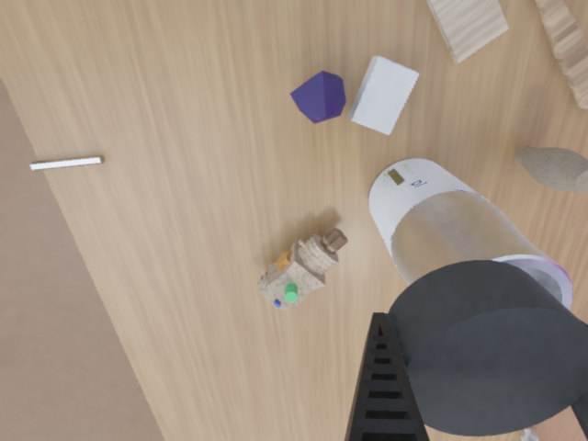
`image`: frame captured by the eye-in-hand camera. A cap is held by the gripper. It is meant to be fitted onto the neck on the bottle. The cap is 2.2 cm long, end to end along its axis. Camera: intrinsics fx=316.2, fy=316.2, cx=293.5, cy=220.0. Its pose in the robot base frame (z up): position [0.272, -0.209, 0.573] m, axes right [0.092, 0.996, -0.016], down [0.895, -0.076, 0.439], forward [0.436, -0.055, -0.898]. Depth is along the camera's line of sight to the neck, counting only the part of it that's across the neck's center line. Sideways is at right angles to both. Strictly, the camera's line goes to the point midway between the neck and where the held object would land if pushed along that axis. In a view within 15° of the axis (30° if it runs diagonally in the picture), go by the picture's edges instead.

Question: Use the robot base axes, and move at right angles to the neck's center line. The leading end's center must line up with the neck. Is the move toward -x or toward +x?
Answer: +x

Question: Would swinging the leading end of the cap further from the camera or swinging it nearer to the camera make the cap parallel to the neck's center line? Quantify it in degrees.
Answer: 0.0 degrees

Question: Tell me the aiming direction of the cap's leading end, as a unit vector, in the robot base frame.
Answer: [0.00, 0.00, -1.00]

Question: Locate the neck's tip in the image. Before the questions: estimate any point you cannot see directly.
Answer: [504, 312]

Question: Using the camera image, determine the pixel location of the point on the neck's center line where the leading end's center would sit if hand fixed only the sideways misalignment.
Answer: [519, 330]

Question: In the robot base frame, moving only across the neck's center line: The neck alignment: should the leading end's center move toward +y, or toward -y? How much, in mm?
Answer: +y, 20.8 mm

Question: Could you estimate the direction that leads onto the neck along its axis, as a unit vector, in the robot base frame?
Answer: [0.00, 0.00, -1.00]

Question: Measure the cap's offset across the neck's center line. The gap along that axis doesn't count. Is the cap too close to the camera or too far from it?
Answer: Too close

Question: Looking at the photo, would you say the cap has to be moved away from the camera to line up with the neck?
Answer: Yes

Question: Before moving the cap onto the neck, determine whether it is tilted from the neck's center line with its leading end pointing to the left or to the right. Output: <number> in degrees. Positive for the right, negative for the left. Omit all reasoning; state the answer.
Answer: 0.0

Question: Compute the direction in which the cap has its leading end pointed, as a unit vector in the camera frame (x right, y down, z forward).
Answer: [0.02, -0.44, 0.90]

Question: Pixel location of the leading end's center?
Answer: [461, 324]
